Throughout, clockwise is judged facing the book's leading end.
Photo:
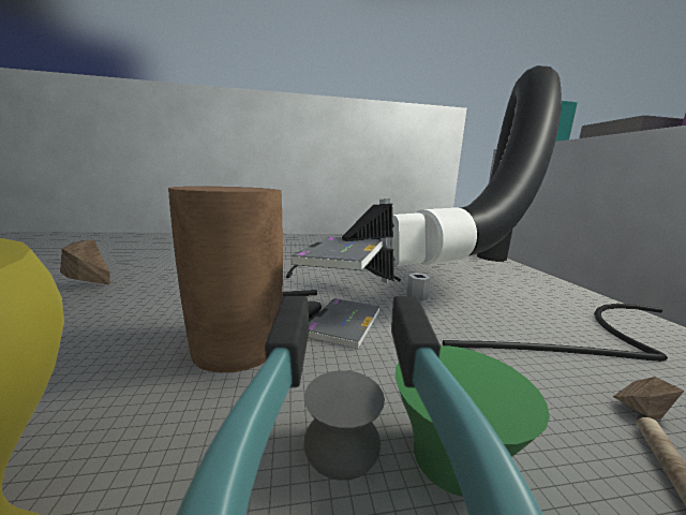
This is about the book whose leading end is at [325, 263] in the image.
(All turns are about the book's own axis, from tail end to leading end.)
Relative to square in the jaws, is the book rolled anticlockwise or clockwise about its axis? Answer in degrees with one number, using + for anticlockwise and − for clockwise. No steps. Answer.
-4
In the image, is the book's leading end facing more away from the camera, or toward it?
Toward
